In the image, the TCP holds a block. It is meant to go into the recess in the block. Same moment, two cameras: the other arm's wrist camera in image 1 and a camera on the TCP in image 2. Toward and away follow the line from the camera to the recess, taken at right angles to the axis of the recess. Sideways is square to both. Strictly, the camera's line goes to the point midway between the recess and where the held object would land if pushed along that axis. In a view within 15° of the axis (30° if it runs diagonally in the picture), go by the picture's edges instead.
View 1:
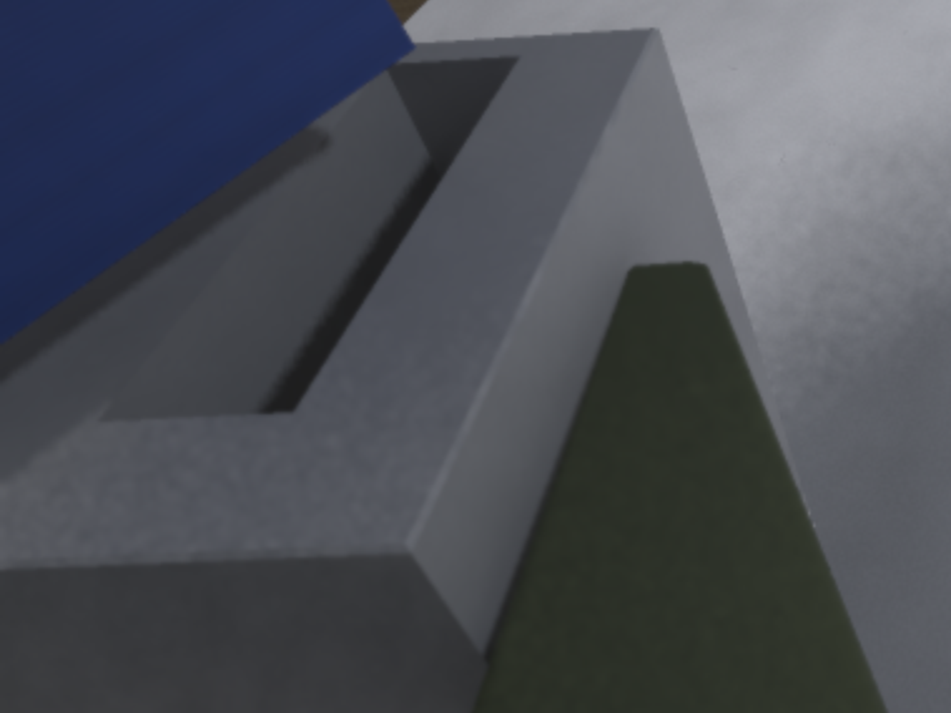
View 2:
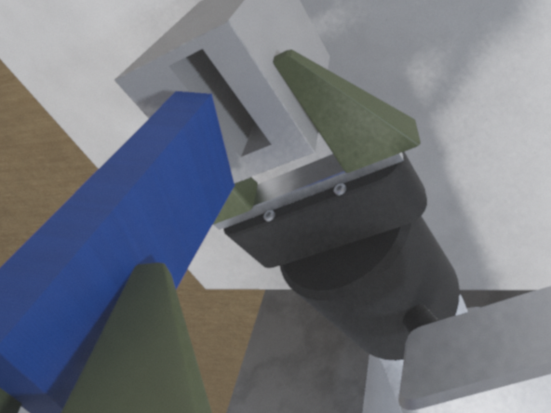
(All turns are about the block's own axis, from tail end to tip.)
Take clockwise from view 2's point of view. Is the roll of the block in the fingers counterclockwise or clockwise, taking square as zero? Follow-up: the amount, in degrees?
Clockwise, 4 deg

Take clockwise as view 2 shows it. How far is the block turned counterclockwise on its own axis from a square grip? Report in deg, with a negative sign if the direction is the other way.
-4

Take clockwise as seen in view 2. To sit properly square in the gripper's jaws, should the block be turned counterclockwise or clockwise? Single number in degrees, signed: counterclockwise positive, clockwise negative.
4
